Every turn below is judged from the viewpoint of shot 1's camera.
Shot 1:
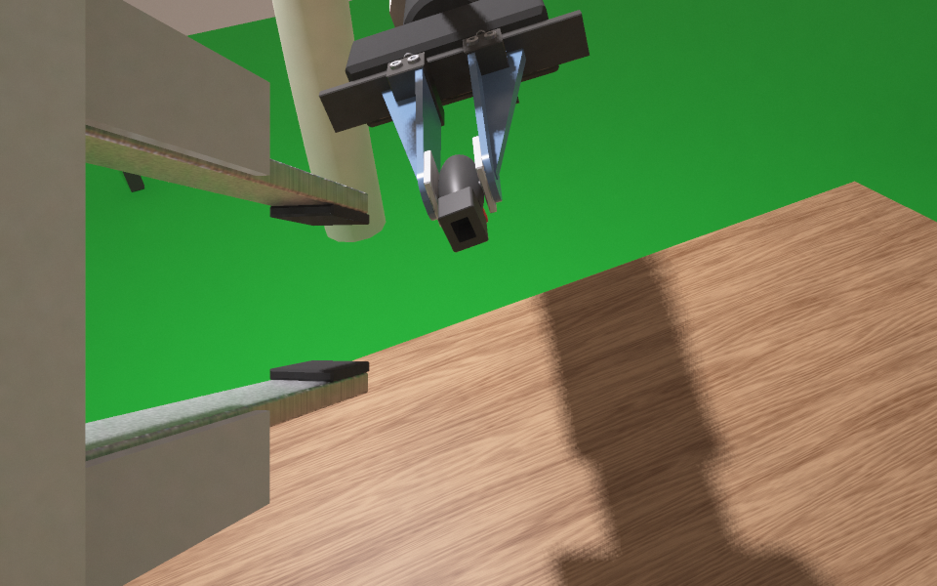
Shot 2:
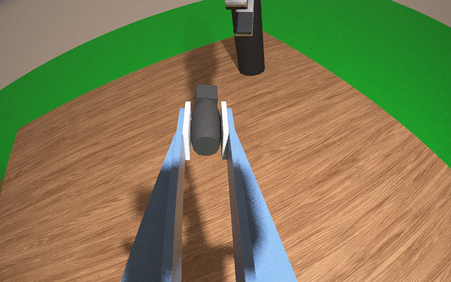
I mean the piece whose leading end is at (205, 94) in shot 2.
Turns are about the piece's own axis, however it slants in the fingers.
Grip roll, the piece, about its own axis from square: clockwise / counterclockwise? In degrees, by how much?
Counterclockwise, 5°
